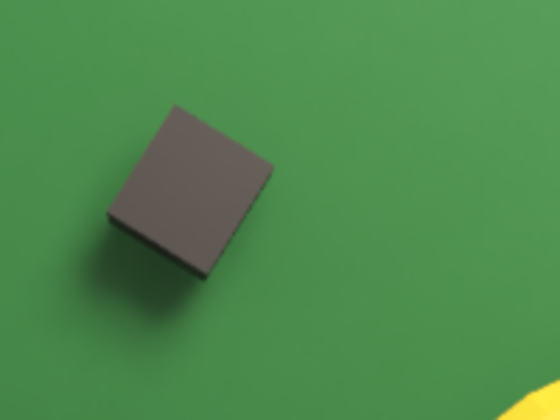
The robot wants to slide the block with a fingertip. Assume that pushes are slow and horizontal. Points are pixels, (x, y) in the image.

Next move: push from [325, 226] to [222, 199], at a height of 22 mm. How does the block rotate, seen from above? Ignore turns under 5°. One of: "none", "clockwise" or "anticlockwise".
none
